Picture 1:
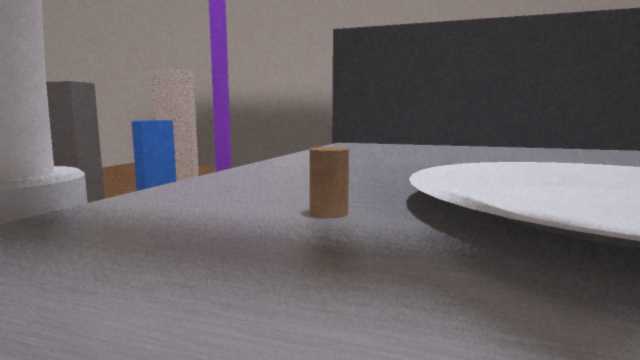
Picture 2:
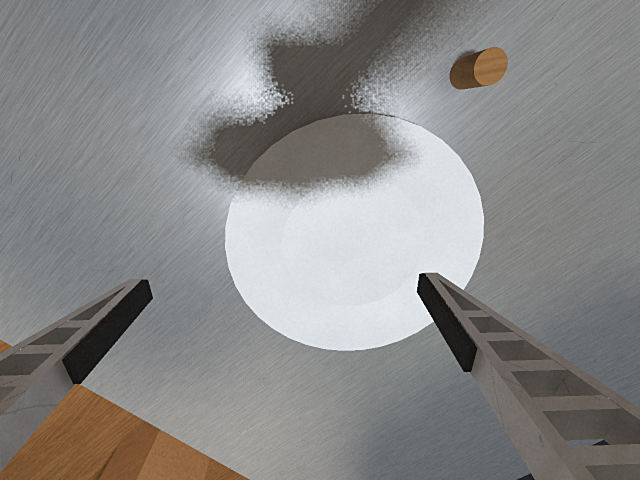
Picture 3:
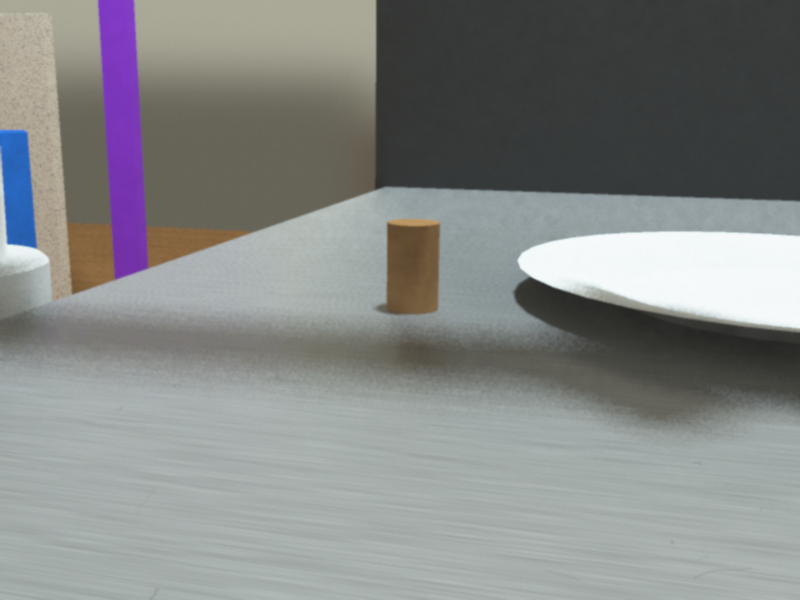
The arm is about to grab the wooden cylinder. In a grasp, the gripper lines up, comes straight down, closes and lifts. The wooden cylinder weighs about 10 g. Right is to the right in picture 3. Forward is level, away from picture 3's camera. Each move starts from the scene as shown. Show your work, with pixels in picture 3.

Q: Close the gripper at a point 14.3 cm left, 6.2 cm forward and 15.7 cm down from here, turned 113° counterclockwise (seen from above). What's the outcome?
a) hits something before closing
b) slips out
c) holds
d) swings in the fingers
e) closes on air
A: Open fingertips: (364, 271) and (472, 241)
Their height above the table: 2.5 cm
Way in: clear.
The fingers overlap it by 1.4 cm from their tips.
Width at the pads: 2.2 cm
Once gripped, the pads press on it about 10° from head-on.
Weight: about 10 g
Center of mass: (412, 265), 0.5 cm horizontally from the middle of where it's gripped
The pads can hold that.
Answer: c

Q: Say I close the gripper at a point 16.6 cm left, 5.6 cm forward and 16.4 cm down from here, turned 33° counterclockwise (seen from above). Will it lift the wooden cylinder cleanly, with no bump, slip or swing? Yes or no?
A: Open fingertips: (276, 264) and (473, 282)
Their height above the table: 1.8 cm
Way in: clear.
The fingers overlap it by 2.2 cm from their tips.
They only catch its edge, so the first finger pushes it aside.
Answer: No
